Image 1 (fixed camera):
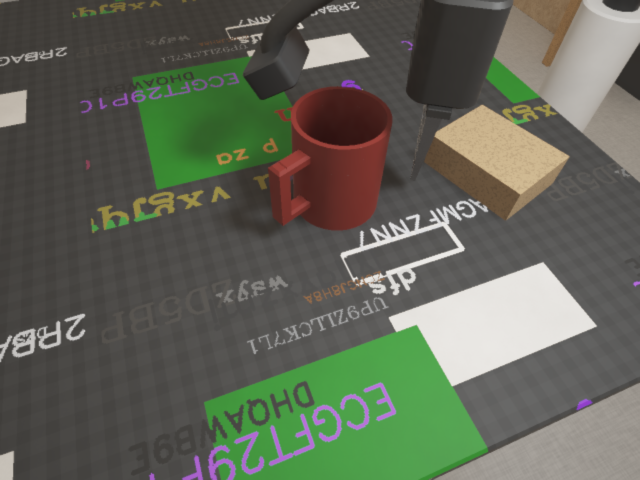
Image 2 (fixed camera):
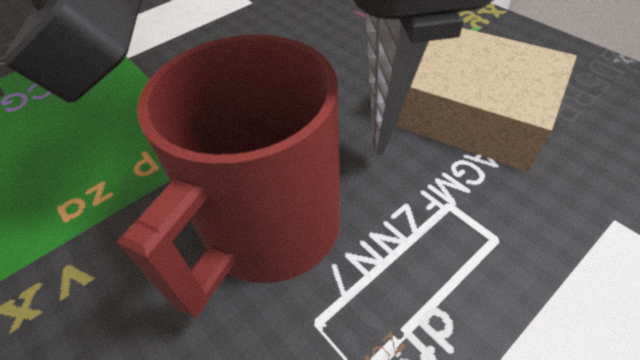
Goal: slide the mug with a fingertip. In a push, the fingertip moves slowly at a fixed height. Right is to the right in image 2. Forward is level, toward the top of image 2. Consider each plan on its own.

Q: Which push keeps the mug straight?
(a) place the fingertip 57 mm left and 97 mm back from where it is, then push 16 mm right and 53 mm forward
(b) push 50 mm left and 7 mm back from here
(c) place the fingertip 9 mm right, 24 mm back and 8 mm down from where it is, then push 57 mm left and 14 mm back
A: (c)

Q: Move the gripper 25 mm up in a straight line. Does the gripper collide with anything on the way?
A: No
